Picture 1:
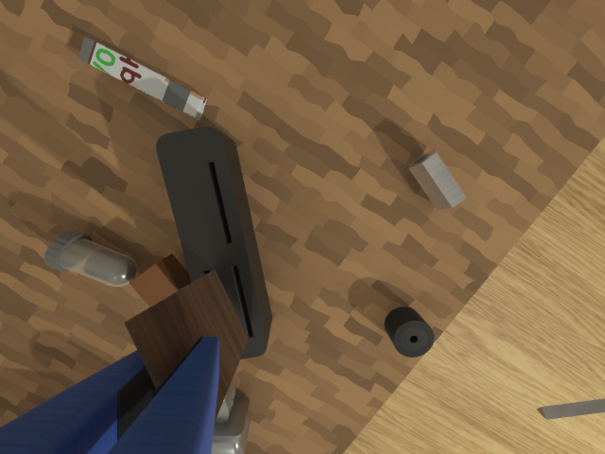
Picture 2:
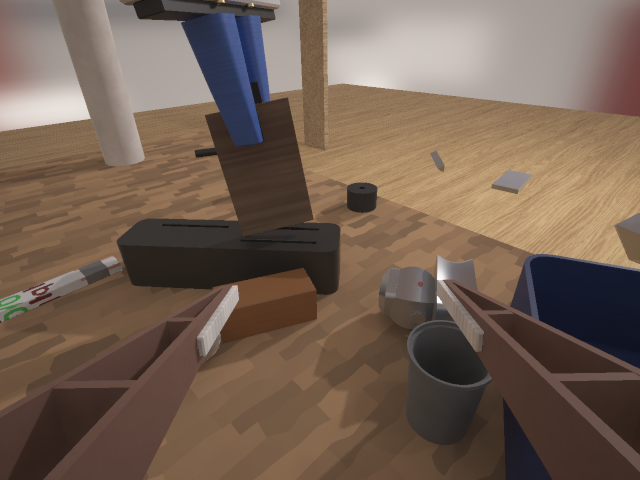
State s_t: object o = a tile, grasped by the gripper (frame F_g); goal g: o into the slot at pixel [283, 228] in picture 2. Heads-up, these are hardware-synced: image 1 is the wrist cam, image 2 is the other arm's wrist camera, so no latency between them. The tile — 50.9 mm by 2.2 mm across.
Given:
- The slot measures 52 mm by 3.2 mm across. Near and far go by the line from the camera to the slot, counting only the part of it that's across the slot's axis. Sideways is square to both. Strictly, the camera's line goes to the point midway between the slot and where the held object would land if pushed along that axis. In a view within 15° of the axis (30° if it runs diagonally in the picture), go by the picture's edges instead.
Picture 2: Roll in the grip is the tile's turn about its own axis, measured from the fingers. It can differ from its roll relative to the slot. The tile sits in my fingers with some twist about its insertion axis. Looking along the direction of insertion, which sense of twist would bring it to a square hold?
Clockwise
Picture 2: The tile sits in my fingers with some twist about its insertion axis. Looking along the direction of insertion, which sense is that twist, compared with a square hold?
Counterclockwise
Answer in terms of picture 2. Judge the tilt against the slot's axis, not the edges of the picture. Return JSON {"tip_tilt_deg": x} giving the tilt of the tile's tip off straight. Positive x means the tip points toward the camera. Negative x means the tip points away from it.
{"tip_tilt_deg": 4}
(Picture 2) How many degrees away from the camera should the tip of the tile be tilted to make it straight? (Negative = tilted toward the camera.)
4°
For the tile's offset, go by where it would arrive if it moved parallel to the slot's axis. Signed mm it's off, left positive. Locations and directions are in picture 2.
3.3 mm
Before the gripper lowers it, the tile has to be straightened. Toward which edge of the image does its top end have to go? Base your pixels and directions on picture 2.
Right
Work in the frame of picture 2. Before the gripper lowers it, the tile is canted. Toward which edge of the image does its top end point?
Left
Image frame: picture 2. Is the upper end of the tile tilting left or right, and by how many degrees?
Left, 9 degrees
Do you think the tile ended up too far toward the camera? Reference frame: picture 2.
Yes
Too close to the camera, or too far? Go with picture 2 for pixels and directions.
Too close.
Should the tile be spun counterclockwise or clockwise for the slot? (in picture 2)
Clockwise
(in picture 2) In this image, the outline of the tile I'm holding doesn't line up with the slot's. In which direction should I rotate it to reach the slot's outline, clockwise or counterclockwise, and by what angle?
Clockwise, 16°.
